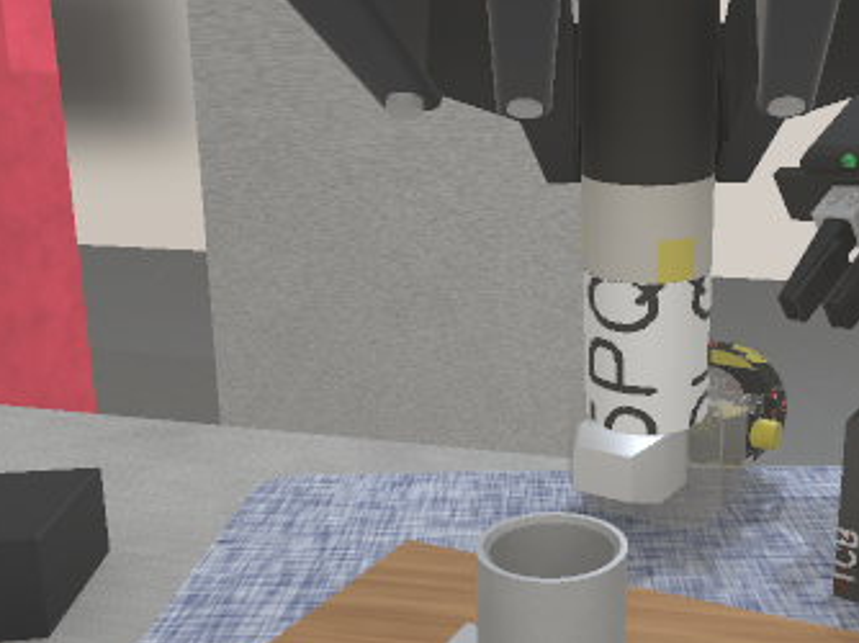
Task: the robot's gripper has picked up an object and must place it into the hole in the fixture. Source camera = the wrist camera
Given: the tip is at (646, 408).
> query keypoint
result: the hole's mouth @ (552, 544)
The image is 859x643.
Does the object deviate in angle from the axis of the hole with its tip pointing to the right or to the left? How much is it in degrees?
1 deg right
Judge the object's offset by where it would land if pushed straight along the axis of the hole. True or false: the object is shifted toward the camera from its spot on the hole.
True
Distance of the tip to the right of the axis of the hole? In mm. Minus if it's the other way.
16.6
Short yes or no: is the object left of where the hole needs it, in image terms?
No
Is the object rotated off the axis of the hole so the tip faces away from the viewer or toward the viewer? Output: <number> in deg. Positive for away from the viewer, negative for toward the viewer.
8
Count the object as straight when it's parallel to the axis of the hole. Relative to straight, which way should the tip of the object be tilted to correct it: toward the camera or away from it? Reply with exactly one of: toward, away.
toward
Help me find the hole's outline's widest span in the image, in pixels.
125
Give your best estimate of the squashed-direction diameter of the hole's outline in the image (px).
57
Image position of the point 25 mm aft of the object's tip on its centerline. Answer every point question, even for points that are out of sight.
(647, 271)
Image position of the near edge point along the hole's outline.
(548, 575)
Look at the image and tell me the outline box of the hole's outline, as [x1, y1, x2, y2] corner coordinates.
[489, 517, 614, 575]
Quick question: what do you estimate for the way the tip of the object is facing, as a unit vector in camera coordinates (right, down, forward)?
[0.01, 0.94, 0.35]
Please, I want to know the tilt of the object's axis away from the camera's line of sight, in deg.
64
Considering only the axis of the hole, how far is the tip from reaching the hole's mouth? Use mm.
28.1 mm
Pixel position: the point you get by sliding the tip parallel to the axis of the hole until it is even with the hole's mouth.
(642, 557)
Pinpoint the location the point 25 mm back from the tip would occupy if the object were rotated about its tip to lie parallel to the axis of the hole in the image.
(650, 266)
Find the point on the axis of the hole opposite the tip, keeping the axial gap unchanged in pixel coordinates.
(552, 399)
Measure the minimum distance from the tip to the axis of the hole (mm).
17.2
